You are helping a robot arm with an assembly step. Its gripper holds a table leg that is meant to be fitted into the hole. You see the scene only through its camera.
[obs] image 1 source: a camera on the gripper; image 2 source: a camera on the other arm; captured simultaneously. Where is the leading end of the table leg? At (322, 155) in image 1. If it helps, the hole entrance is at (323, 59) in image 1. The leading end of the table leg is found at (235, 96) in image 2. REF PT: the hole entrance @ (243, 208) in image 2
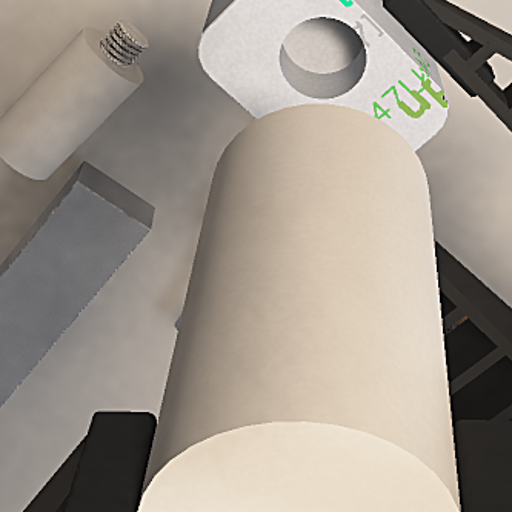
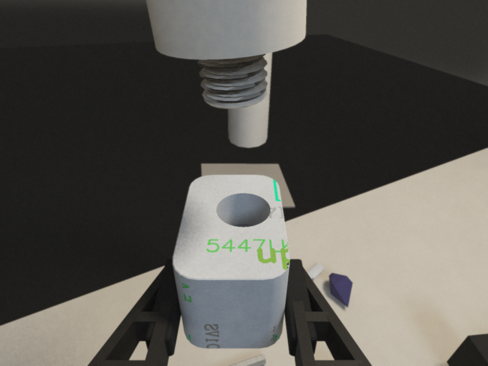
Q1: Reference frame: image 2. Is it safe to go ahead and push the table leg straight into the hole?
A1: No. Tilt the table leg's tail end 4° right, pivoting on its tip. Move the table leg 1.9 mm right and 1.8 mm to the far side. Then guide it straight in.
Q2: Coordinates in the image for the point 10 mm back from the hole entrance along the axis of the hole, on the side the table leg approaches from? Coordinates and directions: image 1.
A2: (323, 78)
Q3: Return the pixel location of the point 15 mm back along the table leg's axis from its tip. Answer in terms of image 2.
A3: (229, 30)
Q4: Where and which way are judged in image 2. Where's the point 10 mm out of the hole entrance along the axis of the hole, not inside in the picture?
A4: (243, 182)
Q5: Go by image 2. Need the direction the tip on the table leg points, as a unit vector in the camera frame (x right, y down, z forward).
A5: [0.07, 0.81, 0.58]
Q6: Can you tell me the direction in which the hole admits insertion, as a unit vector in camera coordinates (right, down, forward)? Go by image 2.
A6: [0.00, 0.83, 0.56]
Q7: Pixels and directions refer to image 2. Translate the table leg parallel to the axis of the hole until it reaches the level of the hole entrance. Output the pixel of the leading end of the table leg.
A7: (237, 212)
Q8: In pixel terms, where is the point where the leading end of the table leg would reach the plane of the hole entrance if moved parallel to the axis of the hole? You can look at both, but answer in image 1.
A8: (322, 71)
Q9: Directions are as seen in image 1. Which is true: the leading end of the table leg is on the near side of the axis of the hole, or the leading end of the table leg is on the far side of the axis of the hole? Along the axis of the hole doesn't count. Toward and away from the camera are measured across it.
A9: far side
